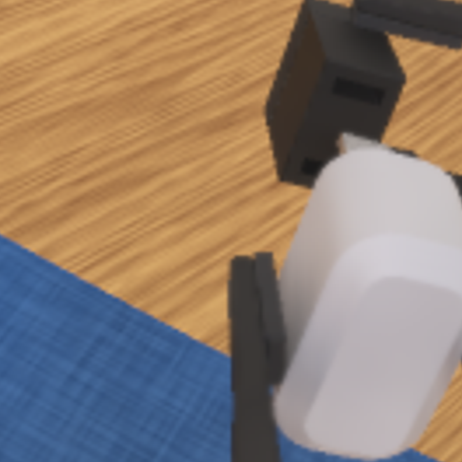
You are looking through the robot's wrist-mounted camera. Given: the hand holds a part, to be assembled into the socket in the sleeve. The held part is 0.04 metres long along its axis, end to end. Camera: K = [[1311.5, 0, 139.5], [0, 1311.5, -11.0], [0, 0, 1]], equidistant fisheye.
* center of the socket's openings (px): [342, 132]
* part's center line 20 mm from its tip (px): [363, 268]
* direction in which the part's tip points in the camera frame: [0.04, -0.33, 0.94]
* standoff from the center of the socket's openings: 14.5 mm
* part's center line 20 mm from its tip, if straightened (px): [370, 272]
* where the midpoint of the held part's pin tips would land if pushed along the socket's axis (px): [330, 133]
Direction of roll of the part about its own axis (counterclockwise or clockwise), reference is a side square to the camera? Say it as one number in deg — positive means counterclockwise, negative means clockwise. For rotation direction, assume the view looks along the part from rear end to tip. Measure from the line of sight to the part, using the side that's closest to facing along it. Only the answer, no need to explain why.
-31
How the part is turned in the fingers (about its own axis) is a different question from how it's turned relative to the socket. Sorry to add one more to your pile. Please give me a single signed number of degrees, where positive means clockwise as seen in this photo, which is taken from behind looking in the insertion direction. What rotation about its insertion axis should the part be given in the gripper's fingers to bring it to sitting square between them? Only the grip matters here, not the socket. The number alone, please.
-17
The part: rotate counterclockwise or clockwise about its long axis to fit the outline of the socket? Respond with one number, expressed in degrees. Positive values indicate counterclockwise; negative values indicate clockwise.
0
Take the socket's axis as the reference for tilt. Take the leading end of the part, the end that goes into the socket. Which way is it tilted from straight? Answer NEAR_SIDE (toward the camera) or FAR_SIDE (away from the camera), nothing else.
FAR_SIDE
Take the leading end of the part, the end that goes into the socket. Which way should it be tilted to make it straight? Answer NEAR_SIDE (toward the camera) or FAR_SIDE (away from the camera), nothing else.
NEAR_SIDE
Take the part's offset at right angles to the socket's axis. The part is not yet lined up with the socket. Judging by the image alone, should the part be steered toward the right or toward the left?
Toward the right
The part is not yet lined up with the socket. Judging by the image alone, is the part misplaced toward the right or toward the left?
Toward the left
